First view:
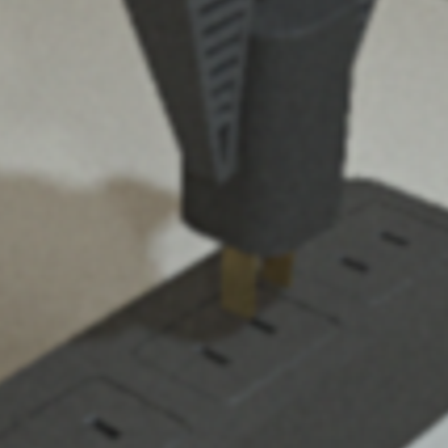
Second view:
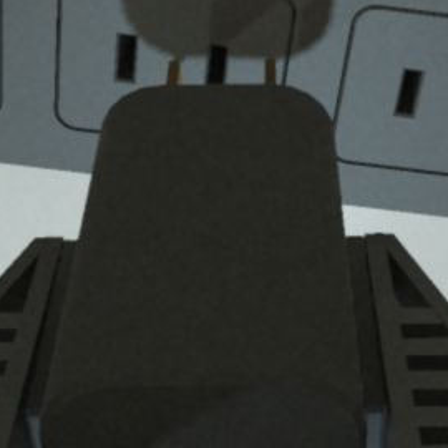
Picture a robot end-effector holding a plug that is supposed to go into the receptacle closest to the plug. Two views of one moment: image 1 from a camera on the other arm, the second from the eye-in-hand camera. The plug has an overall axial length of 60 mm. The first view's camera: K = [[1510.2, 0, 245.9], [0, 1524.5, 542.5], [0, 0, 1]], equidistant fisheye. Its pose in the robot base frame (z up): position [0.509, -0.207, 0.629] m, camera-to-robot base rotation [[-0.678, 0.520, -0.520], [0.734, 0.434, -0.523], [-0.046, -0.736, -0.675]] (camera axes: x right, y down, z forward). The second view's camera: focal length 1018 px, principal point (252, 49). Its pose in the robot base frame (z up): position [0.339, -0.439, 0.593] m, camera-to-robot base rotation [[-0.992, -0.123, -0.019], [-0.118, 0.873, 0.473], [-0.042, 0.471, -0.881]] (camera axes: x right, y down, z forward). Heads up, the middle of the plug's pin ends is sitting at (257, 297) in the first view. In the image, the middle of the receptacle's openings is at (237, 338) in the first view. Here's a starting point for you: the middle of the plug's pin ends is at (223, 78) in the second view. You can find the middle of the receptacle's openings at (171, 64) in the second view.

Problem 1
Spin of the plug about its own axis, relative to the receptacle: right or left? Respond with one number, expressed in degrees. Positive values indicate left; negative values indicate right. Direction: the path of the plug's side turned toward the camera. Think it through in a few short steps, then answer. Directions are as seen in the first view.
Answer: Across its leading end, its midline runs from (243, 291) to (271, 303)
Matched to the receptacle, that would run from (244, 290) to (269, 304)
So it's rolled about 8° right
Final answer: -8
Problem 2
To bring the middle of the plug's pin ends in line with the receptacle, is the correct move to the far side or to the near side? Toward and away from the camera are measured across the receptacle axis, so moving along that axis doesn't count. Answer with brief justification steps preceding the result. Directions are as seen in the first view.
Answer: The first view: leading end at (257, 297), receptacle at (237, 338)
The second view: leading end at (223, 78), receptacle at (171, 64)
Let g be the gap along the axis, d the offset away from the first view's camera, and s the offset to the right in the first view
s ≈ 4.1 mm
In the first view it looks 7.4 mm out along the axis: 0.82 g + 0.57 d - 0.01 s = 7.4
In the second view it looks 0.3 mm out along the axis: 0.5 g - 0.68 d + 0.54 s = 0.3
Solving: g = 4.7 mm, d = 6.3 mm
Final answer: near side
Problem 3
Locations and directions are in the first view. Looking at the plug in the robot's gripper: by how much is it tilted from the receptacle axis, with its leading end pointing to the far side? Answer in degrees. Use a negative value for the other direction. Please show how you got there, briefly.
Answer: Leading end at (257, 297)
50 mm back along its center line: (270, 51)
If it were straight, that would be at (244, 49)
The difference has a component of 1.9 px to the near side
At about 2.41 px/mm, that's 1.9 / 2.41 = 0.8 mm
Its rear end leans asin(0.8 / 50) = 1° that way, so its leading end points to the far side
Final answer: 1
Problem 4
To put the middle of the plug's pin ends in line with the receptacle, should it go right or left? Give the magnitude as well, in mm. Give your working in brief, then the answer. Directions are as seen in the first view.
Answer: Leading end at (257, 297), receptacle at (237, 338)
Gap along the axis ≈ 4.6 mm
Pushed straight in, it lands at (258, 318)
Its miss has a component of 22.2 px right
Scale that way ≈ 5.38 px/mm
Offset = 22.2 / 5.38 = 4.1 mm
Final answer: left, 4.1 mm
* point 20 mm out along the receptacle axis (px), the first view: (231, 245)
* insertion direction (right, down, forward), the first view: [0.05, 0.74, 0.68]
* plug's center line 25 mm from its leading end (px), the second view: (217, 200)
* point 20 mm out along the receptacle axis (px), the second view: (153, 143)
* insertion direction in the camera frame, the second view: [0.04, -0.47, 0.88]
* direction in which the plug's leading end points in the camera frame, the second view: [0.00, -0.54, 0.84]
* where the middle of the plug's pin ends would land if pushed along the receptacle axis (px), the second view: (225, 61)
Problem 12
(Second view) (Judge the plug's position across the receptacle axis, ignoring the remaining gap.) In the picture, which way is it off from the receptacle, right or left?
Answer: right
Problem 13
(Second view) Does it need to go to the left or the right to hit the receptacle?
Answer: left
